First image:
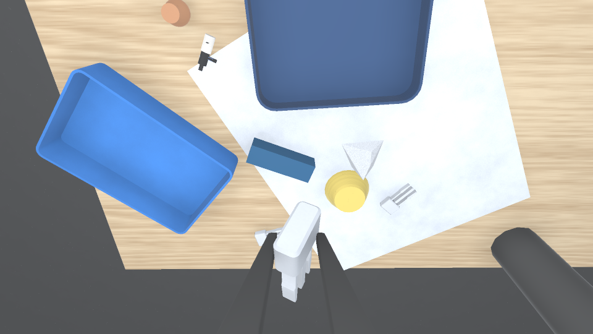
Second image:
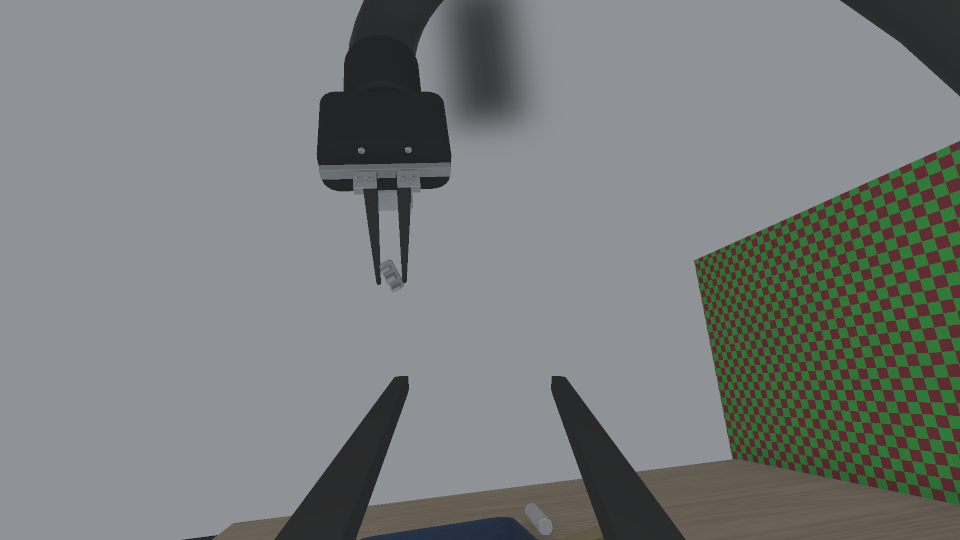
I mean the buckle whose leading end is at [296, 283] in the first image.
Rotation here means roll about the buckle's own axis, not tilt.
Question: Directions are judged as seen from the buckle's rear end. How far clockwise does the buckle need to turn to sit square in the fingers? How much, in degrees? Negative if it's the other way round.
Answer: -25.3
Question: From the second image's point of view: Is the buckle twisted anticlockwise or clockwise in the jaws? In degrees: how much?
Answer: 25.3 degrees anticlockwise
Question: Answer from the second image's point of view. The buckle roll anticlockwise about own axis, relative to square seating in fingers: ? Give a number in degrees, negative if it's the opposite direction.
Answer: 25.3
